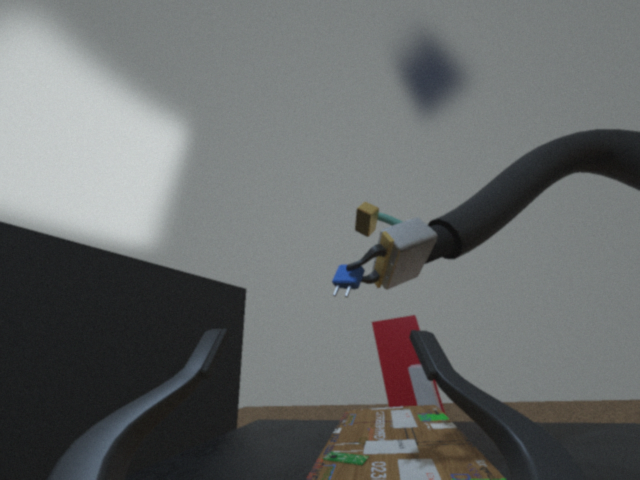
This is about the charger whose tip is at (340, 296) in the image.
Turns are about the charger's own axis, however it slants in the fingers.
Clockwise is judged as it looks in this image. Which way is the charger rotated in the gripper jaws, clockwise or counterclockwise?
Counterclockwise
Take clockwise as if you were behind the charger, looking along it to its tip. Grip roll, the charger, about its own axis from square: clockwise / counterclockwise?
Clockwise
